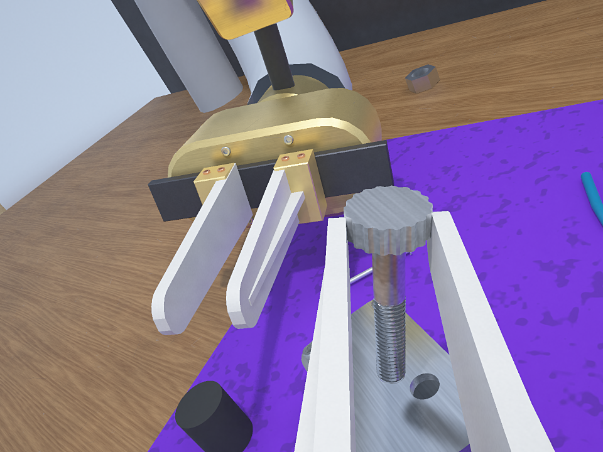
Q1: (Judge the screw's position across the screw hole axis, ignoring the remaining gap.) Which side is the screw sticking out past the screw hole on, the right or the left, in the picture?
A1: left
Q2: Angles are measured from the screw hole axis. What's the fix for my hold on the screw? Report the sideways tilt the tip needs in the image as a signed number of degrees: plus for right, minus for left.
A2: 19.7°
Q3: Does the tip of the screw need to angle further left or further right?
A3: Further right
